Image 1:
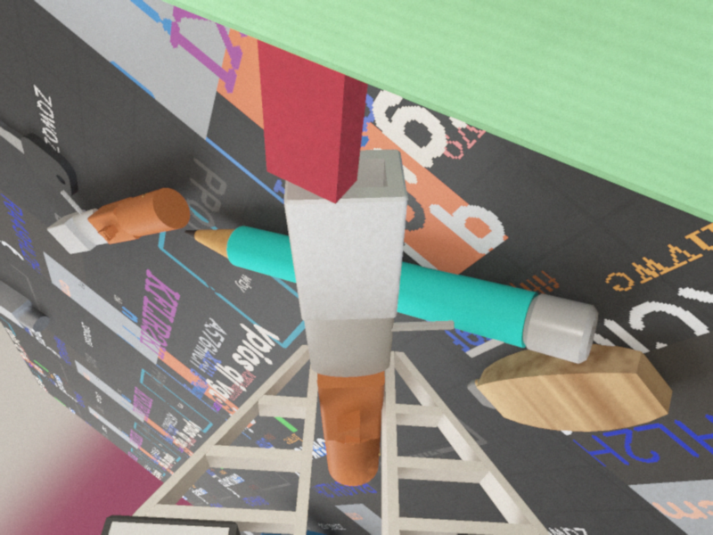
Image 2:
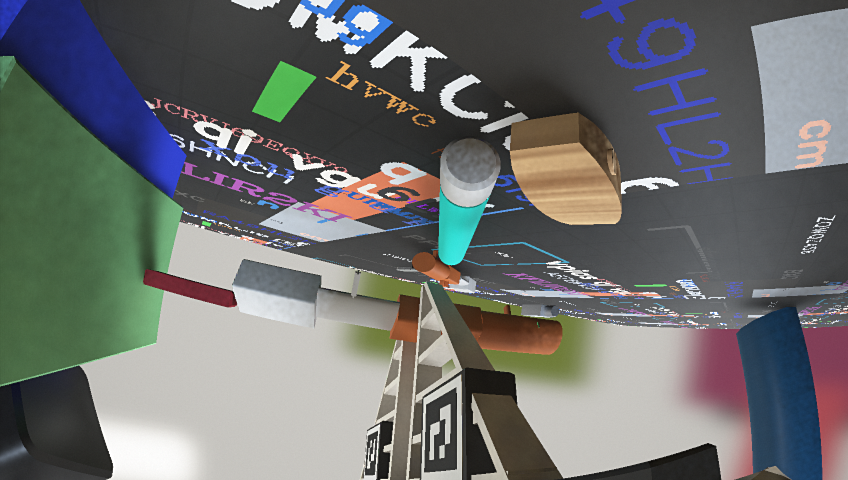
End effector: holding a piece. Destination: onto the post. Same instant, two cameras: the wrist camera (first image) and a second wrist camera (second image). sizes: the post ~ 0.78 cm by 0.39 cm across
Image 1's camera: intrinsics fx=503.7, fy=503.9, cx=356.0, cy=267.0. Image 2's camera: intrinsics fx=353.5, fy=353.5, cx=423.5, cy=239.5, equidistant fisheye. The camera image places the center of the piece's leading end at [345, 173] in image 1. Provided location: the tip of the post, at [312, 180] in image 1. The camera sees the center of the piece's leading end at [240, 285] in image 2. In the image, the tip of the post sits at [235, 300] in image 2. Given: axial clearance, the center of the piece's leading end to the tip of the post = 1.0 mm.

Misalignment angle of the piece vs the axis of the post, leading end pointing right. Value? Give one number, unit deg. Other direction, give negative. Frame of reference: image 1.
-5
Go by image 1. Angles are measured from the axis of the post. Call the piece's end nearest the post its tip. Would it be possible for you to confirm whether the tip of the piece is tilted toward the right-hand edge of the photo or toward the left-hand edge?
It is tilted toward the left-hand edge.
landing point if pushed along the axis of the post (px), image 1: [345, 165]
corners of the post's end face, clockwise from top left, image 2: [233, 294], [239, 294], [237, 305], [231, 305]
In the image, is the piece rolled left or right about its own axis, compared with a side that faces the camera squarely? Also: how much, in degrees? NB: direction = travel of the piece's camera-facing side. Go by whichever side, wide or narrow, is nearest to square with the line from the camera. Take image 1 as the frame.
0 degrees
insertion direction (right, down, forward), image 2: [-0.94, -0.21, -0.27]
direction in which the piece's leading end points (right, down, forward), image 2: [-0.97, -0.19, -0.17]
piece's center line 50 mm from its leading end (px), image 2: [437, 323]
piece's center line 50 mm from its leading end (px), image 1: [351, 397]
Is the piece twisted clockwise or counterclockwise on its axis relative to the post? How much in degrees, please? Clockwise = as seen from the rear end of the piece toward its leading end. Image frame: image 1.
clockwise, 32 degrees
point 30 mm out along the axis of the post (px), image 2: [350, 324]
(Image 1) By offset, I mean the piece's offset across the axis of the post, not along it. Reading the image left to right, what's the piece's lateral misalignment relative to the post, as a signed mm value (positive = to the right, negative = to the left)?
+3 mm
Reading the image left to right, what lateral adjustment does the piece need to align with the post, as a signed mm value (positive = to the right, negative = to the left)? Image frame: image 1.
-3 mm
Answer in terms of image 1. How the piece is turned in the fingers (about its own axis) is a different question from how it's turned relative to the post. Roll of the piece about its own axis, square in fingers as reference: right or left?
right
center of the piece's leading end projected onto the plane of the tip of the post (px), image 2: [236, 285]
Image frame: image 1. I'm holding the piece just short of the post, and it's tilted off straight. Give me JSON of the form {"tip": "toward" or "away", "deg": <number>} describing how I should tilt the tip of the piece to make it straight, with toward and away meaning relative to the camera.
{"tip": "toward", "deg": 3}
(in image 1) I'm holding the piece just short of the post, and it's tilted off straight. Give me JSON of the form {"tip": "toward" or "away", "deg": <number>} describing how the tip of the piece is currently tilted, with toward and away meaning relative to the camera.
{"tip": "away", "deg": 3}
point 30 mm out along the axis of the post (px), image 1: [309, 336]
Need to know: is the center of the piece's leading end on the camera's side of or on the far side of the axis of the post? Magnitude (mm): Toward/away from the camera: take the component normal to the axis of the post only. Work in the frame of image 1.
far side, 2 mm
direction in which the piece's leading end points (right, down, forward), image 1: [-0.01, -0.65, -0.76]
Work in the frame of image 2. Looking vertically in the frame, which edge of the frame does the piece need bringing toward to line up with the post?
The bottom edge
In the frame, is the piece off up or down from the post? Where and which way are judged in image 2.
up
